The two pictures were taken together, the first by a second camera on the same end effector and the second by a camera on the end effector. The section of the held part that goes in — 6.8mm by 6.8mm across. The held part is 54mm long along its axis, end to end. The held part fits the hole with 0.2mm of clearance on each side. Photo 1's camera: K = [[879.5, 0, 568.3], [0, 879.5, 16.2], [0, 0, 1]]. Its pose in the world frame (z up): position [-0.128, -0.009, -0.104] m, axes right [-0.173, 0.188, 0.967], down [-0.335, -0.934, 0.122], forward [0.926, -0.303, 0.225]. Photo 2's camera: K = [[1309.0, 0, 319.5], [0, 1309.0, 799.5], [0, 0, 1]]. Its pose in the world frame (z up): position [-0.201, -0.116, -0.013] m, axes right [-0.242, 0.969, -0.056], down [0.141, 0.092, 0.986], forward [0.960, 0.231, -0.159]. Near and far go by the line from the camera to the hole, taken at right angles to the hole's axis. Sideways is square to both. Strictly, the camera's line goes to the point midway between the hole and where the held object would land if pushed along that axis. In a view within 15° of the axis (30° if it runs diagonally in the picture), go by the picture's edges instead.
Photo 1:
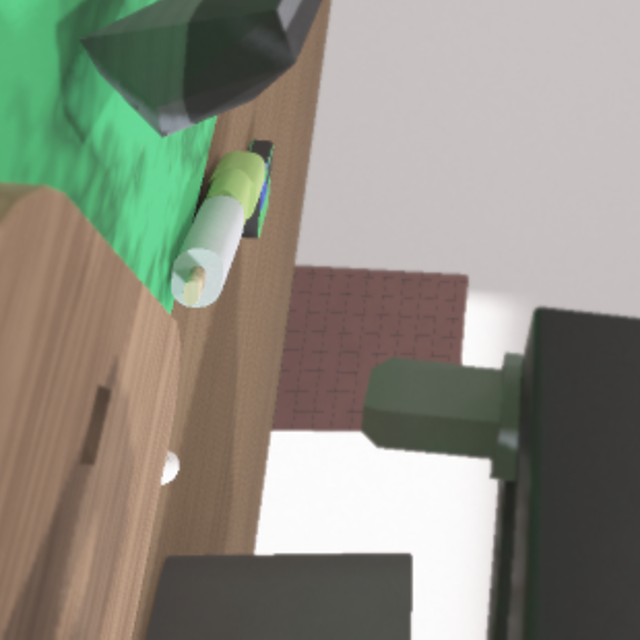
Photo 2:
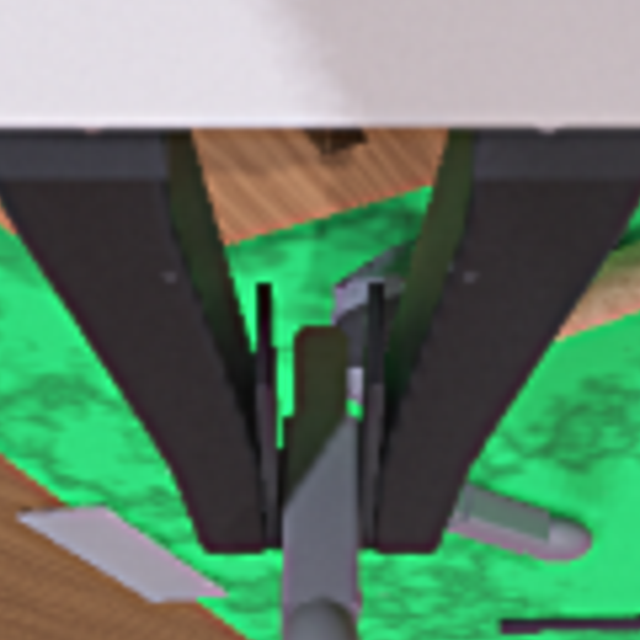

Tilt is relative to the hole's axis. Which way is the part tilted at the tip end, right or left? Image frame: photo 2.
Left

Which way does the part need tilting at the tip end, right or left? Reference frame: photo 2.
Right

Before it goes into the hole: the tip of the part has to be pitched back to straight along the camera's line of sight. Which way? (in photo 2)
Toward the lens

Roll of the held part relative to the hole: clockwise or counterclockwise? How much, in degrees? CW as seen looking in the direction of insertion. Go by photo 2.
32° clockwise

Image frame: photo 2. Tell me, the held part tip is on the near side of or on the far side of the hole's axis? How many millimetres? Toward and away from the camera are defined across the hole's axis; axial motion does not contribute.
3.6 mm to the far side

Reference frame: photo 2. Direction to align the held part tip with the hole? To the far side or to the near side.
Near side
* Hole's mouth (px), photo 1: (96, 425)
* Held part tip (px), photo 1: (366, 400)
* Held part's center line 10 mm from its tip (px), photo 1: (455, 409)
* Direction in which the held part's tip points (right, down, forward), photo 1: [-0.99, -0.14, -0.09]
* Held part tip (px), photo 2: (320, 337)
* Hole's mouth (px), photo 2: (333, 132)
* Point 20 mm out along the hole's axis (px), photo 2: (325, 275)
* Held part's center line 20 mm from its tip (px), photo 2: (320, 475)
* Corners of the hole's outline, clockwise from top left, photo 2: (296, 123), (344, 107), (371, 141), (323, 156)
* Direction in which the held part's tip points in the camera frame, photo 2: [0.00, -0.96, 0.28]
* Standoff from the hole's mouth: 26.5 mm
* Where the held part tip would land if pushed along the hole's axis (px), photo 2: (331, 150)
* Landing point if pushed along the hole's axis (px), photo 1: (107, 394)
